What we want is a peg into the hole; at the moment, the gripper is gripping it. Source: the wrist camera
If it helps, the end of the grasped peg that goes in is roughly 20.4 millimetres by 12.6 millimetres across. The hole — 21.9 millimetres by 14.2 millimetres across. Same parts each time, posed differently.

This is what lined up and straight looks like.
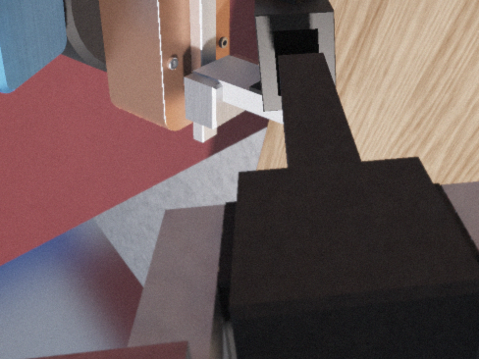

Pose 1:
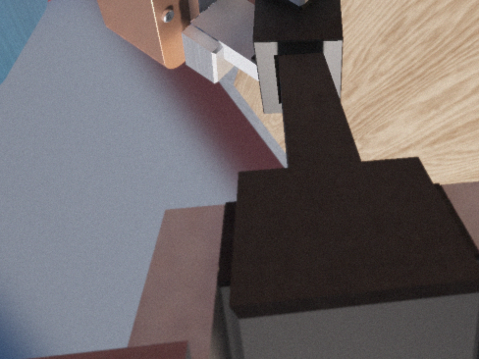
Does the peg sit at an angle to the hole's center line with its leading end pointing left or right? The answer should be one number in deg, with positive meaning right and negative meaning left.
-4
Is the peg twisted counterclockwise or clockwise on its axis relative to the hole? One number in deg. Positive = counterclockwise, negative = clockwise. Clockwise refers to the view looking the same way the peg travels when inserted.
0
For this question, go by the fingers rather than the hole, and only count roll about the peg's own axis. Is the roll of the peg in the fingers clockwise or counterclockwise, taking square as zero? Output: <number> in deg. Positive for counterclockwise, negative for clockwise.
0
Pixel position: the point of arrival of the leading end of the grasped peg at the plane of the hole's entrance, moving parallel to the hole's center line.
[302, 72]

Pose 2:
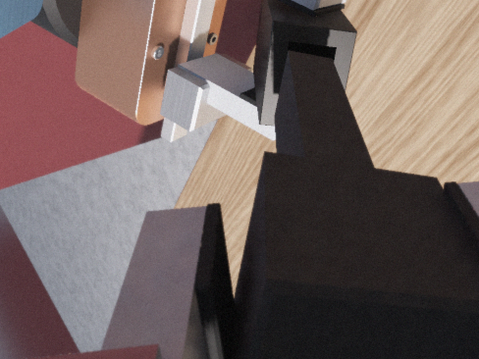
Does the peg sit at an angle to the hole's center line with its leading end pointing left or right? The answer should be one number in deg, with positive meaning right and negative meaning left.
2
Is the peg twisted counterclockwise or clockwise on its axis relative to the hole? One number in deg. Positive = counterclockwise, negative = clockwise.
-3
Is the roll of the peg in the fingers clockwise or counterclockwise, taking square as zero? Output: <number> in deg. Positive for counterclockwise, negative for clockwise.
-15
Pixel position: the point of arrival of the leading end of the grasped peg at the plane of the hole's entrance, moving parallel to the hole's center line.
[300, 79]

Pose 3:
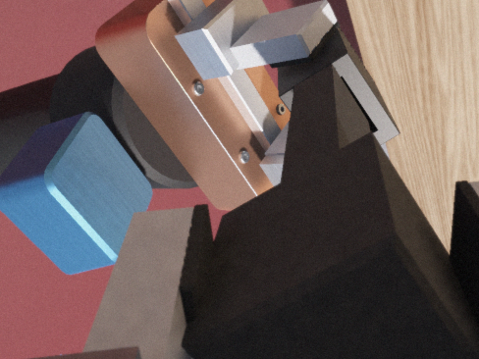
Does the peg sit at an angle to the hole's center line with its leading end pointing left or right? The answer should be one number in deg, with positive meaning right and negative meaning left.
4
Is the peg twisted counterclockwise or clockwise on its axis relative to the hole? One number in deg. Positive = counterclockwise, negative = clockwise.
-1
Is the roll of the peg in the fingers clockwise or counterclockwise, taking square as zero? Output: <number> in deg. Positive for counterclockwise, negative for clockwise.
29
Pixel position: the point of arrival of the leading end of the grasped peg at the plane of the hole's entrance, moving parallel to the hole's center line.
[329, 94]

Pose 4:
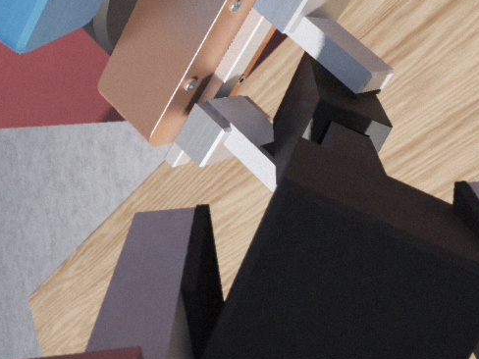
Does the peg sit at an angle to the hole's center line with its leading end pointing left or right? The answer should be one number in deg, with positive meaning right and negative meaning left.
3
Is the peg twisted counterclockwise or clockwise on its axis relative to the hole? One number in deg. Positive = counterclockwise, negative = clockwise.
0
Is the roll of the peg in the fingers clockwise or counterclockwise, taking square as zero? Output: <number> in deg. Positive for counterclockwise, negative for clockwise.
-28
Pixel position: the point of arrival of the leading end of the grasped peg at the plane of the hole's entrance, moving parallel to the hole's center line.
[334, 152]
